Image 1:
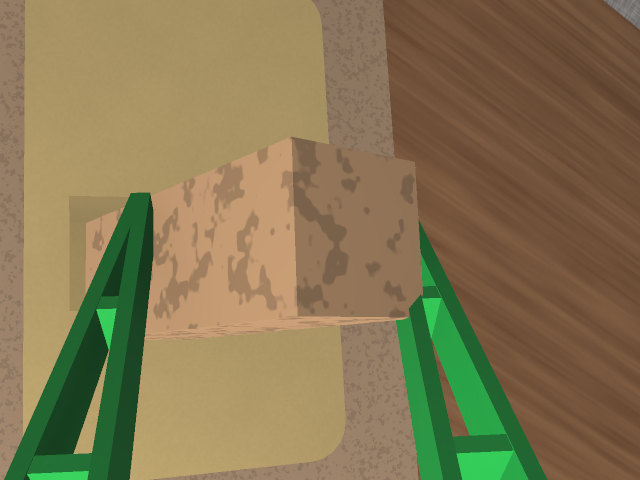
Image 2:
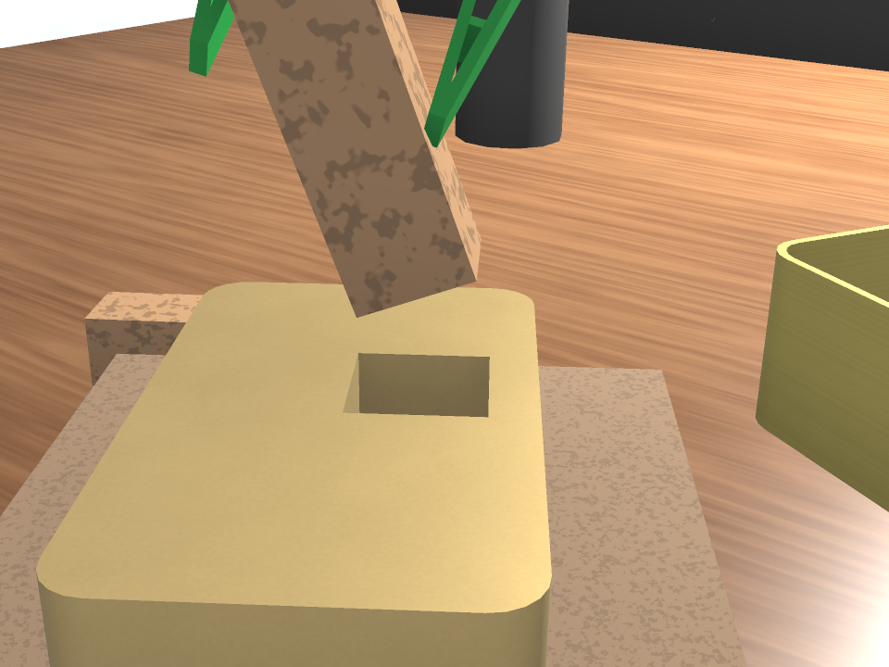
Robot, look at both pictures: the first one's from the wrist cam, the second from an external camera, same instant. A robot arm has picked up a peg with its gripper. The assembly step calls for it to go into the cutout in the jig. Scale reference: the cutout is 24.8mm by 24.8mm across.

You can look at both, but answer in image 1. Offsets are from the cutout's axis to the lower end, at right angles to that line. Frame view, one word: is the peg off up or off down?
down

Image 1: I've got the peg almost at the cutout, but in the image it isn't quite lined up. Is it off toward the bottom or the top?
bottom

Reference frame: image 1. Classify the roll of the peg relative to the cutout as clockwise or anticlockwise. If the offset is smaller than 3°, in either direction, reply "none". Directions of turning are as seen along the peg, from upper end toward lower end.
none

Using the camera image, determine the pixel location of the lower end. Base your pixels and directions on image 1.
(140,283)

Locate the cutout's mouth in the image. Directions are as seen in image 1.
(129,252)

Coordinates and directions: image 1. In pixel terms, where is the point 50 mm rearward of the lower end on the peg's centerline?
(297,246)

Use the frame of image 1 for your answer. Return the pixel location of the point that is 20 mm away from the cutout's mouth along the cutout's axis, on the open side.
(139,236)

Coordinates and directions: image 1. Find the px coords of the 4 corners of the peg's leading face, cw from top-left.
(86,222), (189,232), (190,339), (84,340)

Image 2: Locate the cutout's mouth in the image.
(419,383)

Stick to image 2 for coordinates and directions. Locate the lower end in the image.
(421,277)

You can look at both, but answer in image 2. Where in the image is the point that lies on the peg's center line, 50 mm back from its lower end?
(319,7)

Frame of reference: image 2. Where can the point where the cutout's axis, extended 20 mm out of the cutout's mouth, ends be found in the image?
(420,278)

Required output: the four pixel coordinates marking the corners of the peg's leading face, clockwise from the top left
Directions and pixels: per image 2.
(371,273), (481,239), (476,281), (356,318)

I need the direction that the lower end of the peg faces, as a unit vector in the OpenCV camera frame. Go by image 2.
[0.33, 0.88, 0.35]

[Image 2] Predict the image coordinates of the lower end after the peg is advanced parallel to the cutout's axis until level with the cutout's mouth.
(420,363)

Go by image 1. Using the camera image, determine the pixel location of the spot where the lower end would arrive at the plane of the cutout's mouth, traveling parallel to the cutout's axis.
(131,291)

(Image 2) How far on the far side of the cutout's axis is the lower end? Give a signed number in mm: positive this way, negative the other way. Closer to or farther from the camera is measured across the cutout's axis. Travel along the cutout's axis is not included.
8.6

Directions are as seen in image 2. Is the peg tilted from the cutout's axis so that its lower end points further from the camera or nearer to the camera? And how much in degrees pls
nearer, 2°
